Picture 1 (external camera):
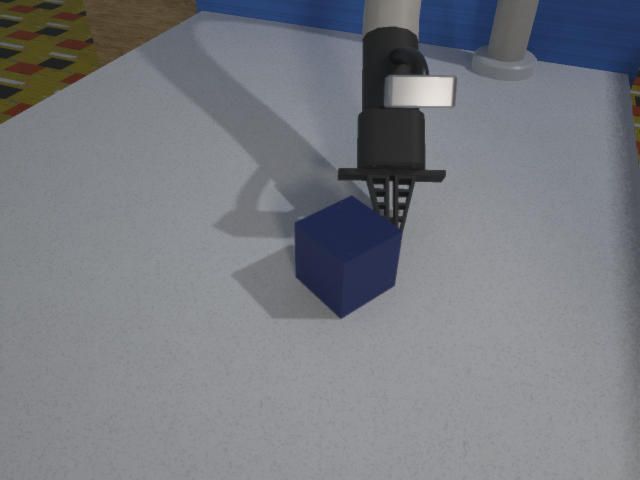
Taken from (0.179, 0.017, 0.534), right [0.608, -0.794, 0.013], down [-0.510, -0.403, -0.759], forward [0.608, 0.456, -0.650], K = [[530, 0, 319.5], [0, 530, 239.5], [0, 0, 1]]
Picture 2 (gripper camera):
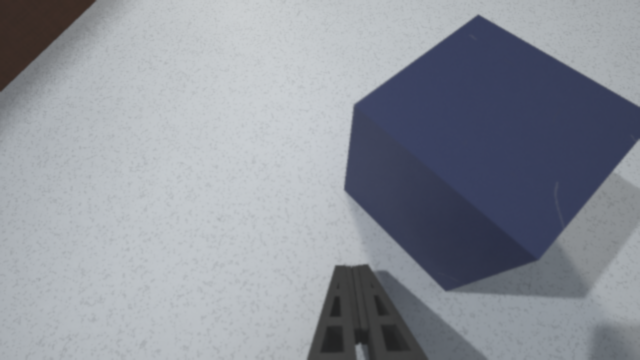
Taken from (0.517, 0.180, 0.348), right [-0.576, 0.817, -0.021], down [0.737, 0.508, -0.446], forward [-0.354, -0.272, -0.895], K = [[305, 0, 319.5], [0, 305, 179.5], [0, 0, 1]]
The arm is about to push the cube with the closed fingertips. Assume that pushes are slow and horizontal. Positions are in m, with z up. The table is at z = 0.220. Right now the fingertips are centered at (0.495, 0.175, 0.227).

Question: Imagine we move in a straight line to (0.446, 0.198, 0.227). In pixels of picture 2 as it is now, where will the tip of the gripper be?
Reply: (459, 205)

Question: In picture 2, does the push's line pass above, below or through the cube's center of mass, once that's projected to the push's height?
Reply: Below it

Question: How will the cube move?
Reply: It slides, and turns counterclockwise by about 30° (seen from above).
